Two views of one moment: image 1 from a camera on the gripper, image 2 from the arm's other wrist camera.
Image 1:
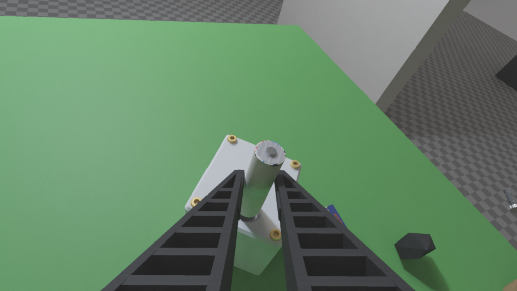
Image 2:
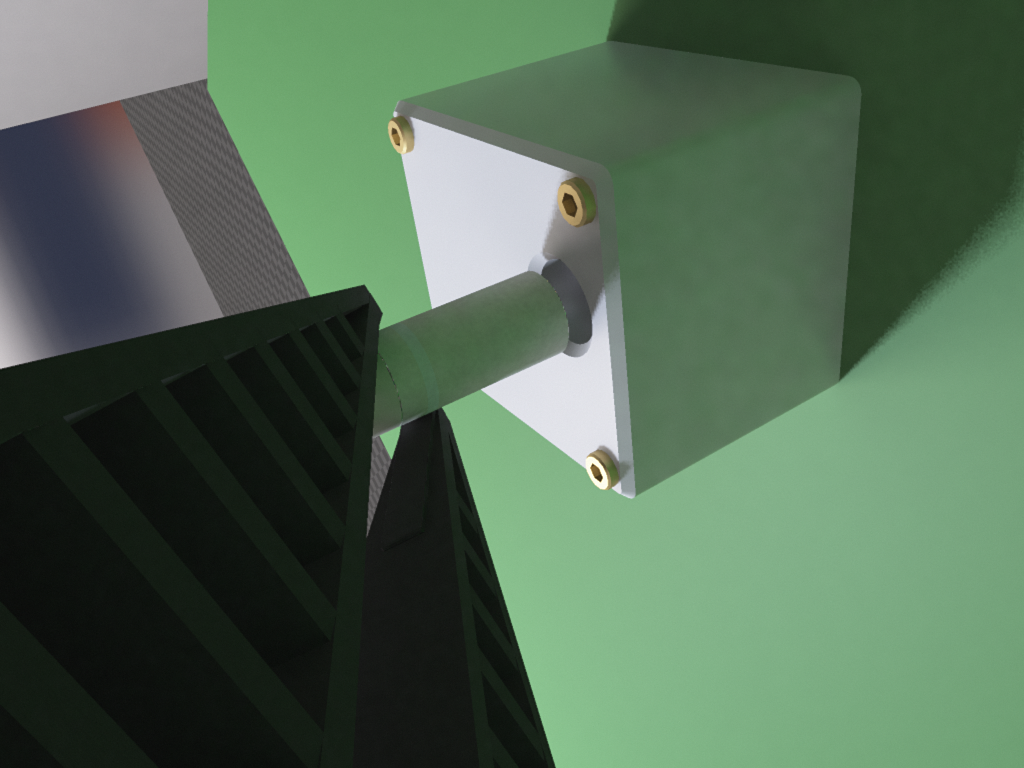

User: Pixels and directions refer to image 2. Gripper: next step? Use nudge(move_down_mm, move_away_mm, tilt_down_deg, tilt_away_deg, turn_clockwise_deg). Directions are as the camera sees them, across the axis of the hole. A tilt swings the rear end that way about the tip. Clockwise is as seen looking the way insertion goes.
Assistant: nudge(-0.1, 0.0, 0, 0, 0)
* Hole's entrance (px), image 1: (247, 208)
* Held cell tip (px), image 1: (248, 206)
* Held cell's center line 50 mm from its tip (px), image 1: (270, 152)
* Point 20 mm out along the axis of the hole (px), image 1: (254, 190)
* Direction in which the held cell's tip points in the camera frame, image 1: [-0.23, 0.65, 0.72]
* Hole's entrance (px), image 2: (558, 305)
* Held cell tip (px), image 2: (544, 312)
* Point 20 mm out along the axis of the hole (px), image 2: (452, 350)
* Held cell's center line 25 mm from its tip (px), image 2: (407, 370)
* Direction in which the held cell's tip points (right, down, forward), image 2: [0.83, -0.38, 0.41]
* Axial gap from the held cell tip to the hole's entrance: 2.8 mm
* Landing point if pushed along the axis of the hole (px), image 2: (558, 306)
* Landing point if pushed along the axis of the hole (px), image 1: (247, 208)
